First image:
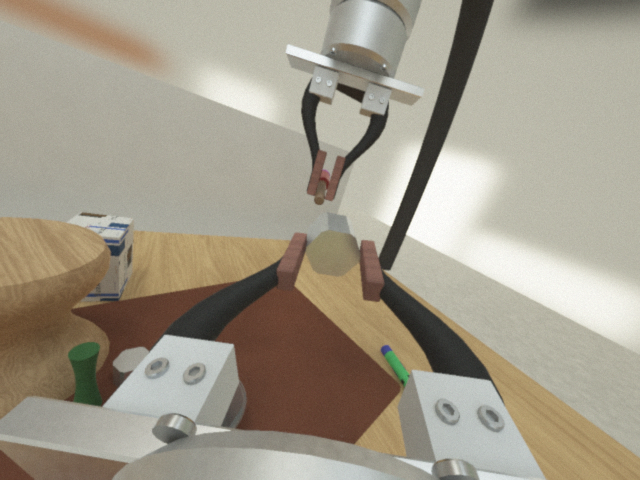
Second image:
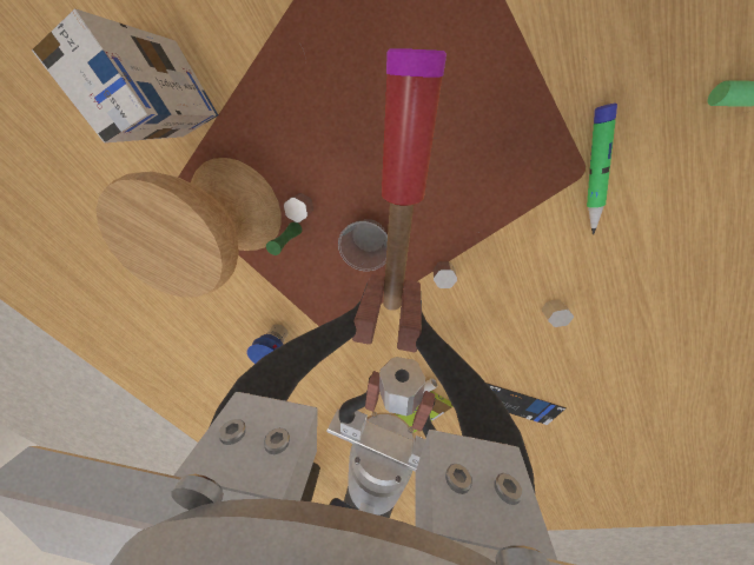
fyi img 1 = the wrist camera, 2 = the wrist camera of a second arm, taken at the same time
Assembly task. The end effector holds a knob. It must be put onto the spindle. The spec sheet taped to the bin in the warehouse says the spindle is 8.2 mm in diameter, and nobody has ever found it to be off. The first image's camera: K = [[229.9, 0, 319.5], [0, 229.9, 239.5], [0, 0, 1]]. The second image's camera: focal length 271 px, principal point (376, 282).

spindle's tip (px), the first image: (319, 200)
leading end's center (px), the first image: (331, 233)
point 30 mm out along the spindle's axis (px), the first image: (316, 214)
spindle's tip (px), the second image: (391, 305)
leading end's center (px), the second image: (402, 375)
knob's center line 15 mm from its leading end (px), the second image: (401, 388)
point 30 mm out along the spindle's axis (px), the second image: (387, 345)
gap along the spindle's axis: 55 mm
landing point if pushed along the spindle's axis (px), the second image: (413, 310)
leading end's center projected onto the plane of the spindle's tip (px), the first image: (331, 203)

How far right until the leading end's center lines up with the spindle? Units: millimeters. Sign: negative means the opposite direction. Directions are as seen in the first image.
-10

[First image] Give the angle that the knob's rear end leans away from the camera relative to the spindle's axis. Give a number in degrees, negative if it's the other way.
1

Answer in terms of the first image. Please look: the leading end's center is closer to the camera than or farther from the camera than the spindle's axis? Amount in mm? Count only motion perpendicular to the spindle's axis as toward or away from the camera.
1 mm farther

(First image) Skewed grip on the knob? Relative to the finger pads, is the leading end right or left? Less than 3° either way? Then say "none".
left

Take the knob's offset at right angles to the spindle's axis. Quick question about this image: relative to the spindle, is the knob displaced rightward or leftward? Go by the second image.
It's displaced rightward.

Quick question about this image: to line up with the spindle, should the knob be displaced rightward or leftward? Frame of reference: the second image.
It should be displaced leftward.
